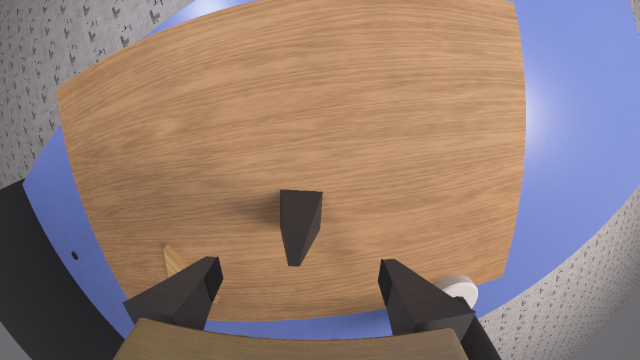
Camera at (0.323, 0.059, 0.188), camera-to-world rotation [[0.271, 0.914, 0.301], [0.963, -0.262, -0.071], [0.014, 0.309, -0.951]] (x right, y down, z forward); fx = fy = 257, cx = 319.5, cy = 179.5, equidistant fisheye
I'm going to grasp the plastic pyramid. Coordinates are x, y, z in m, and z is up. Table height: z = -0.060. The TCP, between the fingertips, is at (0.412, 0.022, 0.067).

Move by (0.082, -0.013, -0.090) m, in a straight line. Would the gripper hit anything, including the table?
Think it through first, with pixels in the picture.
Path of the gripper's tip: (298, 271) to (316, 279)
Height above the table: 0.127 m to 0.037 m
Nothing is in the way.
Answer: No

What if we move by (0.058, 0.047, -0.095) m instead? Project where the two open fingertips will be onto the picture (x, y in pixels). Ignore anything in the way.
(318, 246) and (411, 243)

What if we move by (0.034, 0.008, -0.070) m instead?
(270, 249) and (377, 248)
